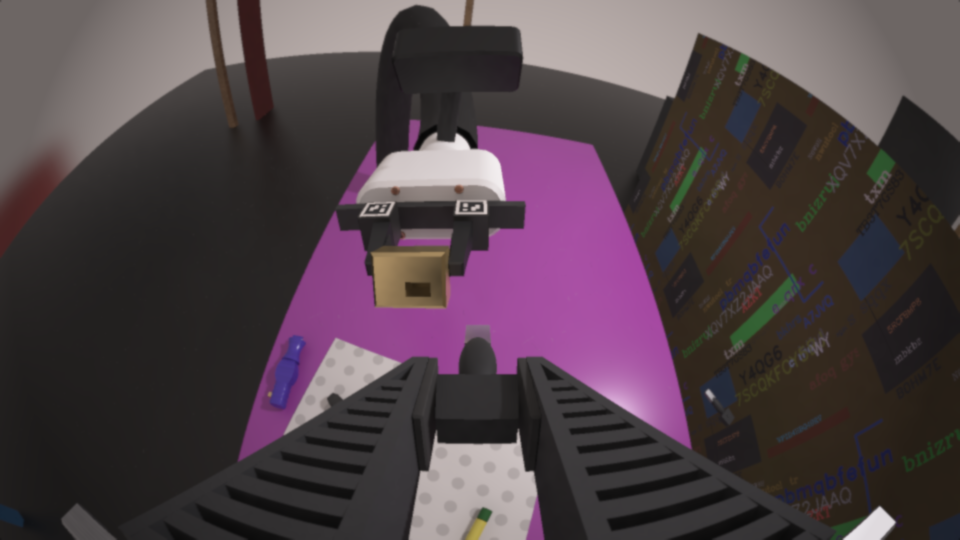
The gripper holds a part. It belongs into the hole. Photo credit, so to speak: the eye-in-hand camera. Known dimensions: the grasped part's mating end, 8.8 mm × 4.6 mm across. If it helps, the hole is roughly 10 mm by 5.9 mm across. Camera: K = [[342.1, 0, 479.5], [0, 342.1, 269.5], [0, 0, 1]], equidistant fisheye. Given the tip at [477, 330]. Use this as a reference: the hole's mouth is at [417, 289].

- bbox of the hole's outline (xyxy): [404, 282, 430, 297]
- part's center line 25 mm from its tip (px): [477, 359]
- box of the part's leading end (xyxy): [466, 325, 489, 335]
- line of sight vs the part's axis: 22 degrees
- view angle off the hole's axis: 18 degrees
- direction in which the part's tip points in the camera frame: [0.00, -0.20, 0.98]
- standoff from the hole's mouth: 5 mm
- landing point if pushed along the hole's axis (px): [478, 325]
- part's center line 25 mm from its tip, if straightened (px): [477, 360]
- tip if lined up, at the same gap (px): [415, 293]
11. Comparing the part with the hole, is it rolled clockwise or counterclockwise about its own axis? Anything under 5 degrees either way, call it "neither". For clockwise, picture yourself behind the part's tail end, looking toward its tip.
neither
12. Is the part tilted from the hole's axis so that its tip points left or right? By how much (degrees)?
0 degrees
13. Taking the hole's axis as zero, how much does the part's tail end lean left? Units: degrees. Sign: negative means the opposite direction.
0
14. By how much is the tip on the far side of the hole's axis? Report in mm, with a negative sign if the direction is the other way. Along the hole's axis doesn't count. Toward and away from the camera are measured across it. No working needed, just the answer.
7
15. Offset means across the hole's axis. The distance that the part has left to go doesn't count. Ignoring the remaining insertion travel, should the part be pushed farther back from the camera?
No.
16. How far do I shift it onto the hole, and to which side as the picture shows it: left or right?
26 mm to the left
